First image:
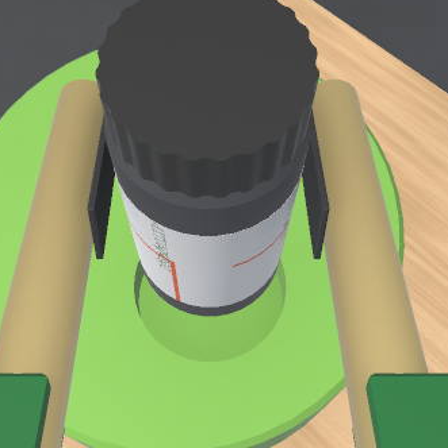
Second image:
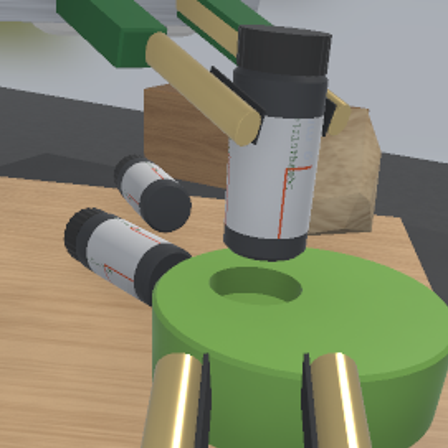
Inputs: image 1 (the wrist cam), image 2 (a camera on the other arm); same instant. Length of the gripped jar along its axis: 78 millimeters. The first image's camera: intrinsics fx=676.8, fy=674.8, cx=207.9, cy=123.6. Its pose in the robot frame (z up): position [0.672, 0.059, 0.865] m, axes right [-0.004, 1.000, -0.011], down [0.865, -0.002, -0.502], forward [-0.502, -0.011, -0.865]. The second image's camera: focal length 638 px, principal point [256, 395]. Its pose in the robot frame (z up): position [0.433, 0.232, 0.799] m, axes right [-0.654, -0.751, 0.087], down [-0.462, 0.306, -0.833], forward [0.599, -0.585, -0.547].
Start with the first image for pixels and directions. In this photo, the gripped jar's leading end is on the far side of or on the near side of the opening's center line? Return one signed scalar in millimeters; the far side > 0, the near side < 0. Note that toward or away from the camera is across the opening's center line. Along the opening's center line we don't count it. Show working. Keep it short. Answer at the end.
The first image: lower end at [209, 248], opening at [209, 283]
The second image: lower end at [264, 247], opening at [255, 284]
Let g be the gap along the axis, d the offset away from the first image's camera, and s the offset to the right in the first image
s ≈ 0.3 mm
In the first image it looks 8.1 mm out along the axis: 0.29 g + 0.96 d = 8.1
In the second image it looks 15.4 mm out along the axis: 0.92 g - 0.28 d - 0.28 s = 15.4
Solving: g = 17.8 mm, d = 3.1 mm
Answer: 3.1
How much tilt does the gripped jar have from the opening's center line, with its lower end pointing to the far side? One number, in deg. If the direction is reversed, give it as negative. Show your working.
If it were straight, the gripped jar would be seen about 20° from end-on
It's seen about 20° from end-on
Its upper end leans 20 - 20 = 0°
Answer: 0
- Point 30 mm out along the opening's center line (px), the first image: [208, 243]
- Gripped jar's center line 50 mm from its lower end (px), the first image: [208, 153]
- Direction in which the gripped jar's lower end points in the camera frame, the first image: [0.01, 0.51, 0.86]
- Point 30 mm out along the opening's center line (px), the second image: [262, 215]
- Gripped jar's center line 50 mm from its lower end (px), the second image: [276, 117]
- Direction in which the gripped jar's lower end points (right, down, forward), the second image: [-0.09, 0.83, 0.55]
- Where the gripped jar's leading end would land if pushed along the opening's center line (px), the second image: [260, 287]
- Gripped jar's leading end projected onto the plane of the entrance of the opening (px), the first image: [210, 271]
